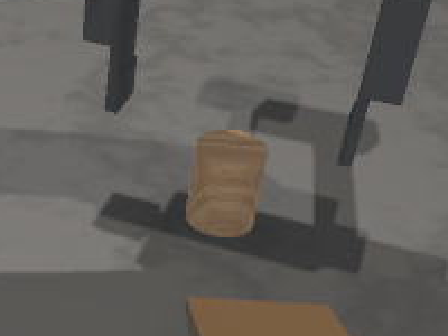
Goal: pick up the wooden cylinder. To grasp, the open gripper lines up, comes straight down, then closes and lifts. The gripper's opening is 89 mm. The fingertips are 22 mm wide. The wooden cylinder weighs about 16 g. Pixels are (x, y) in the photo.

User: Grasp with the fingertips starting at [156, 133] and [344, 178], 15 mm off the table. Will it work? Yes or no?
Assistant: No
